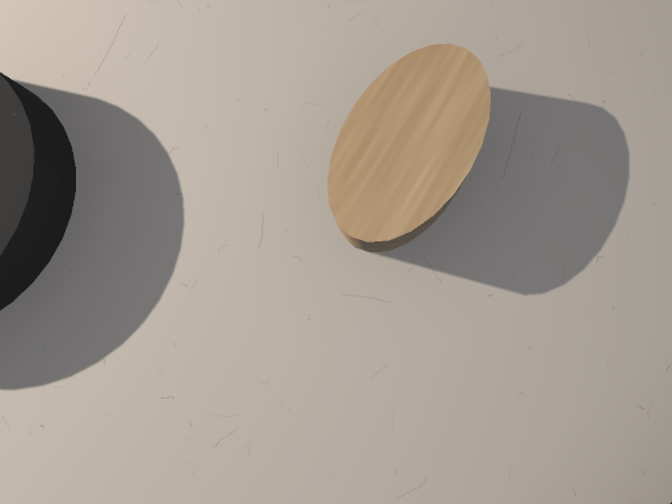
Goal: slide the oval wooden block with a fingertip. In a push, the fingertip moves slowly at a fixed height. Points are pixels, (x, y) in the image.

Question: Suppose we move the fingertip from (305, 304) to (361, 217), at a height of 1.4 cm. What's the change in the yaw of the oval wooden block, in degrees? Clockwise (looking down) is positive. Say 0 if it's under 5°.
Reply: 0
